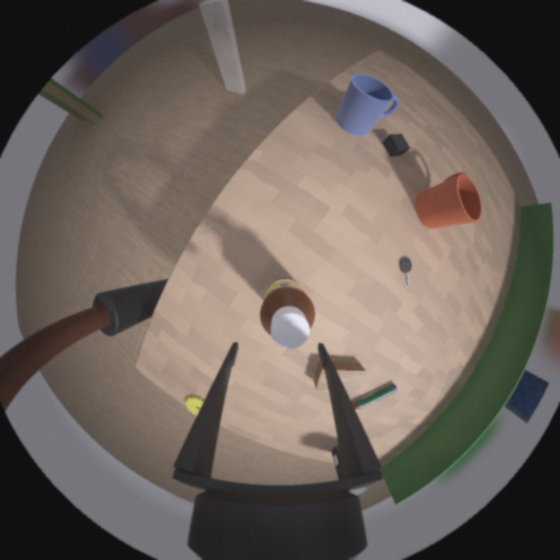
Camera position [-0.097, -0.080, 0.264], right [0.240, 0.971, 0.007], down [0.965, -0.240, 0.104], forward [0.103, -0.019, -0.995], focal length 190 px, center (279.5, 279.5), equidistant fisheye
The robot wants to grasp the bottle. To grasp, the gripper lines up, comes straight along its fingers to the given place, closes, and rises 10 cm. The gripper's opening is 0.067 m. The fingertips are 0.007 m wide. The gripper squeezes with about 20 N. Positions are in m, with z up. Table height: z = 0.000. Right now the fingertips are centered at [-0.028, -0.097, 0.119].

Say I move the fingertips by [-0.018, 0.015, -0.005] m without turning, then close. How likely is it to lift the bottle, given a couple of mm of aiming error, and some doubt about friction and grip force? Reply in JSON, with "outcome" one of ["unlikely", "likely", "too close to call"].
{"outcome": "likely"}

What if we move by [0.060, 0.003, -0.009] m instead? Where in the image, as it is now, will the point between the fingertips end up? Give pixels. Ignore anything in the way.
[295, 390]

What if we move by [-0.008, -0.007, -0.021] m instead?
[269, 330]

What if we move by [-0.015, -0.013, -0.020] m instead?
[260, 325]

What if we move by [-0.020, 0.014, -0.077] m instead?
[285, 300]
